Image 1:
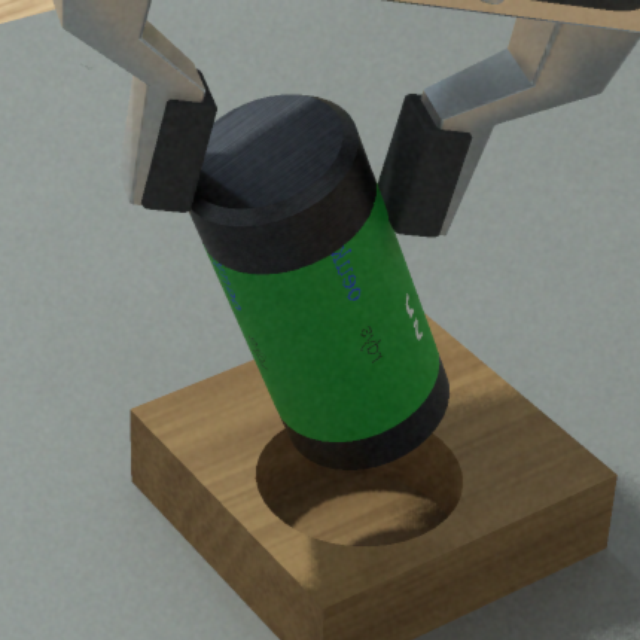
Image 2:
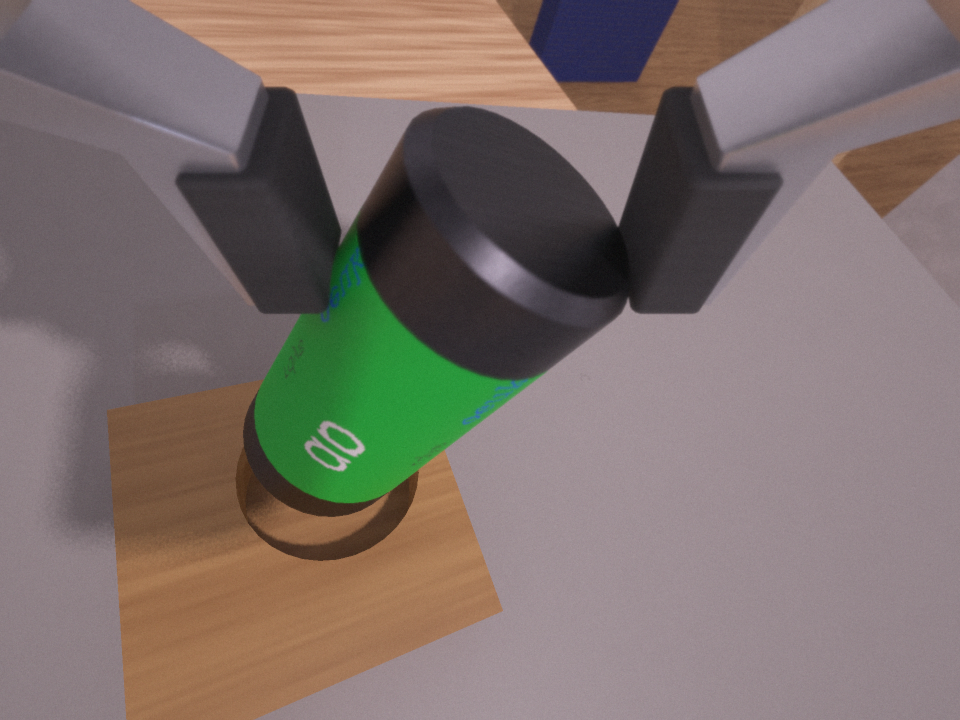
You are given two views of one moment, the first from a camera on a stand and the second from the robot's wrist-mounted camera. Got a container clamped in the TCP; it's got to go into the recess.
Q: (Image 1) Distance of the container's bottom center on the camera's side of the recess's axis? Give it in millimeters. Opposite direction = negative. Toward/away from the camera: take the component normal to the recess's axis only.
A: -0.4
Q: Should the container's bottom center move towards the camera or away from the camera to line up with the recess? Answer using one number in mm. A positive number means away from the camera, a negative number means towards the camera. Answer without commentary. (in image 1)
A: -0.4
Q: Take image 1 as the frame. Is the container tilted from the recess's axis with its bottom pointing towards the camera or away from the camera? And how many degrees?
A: Away, 10°
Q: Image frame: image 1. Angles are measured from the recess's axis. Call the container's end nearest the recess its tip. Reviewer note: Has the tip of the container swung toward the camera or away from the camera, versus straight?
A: The tip has swung 10° away from the camera.
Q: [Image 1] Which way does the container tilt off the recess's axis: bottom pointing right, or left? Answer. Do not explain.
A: Right
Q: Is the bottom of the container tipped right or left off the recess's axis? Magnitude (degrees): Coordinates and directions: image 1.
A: Right, 17°
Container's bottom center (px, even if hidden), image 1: (369, 411)
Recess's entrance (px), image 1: (358, 476)
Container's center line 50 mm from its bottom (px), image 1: (293, 221)
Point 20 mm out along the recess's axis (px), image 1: (363, 393)
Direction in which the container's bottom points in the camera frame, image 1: [0.34, 0.66, 0.67]
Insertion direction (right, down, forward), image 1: [0.03, 0.79, 0.62]
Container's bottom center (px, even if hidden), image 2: (325, 441)
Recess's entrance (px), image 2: (331, 468)
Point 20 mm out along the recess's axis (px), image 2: (332, 432)
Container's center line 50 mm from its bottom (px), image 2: (458, 289)
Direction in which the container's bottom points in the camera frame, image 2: [-0.55, 0.50, 0.67]
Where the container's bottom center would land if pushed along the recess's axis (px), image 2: (325, 467)
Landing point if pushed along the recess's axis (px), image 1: (366, 475)
